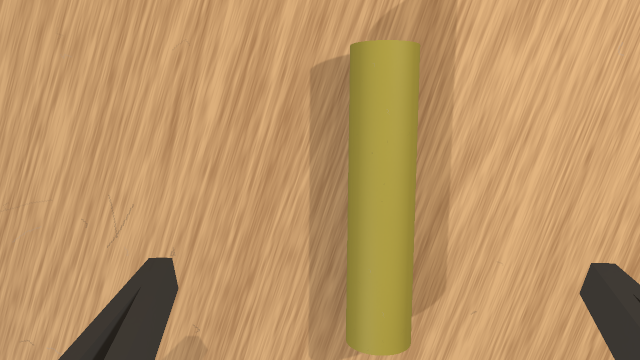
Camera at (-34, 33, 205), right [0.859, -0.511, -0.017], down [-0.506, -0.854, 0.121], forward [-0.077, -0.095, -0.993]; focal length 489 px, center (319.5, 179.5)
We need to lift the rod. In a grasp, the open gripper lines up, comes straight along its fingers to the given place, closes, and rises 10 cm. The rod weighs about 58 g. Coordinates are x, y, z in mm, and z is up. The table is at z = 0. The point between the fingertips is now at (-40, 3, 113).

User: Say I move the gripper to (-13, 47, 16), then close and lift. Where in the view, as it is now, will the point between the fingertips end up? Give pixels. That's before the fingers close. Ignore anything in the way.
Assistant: (357, 60)

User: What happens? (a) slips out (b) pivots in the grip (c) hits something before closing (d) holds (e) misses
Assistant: d

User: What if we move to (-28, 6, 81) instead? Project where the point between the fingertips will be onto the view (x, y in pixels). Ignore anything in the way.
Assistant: (403, 201)

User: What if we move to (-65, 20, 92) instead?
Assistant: (242, 237)
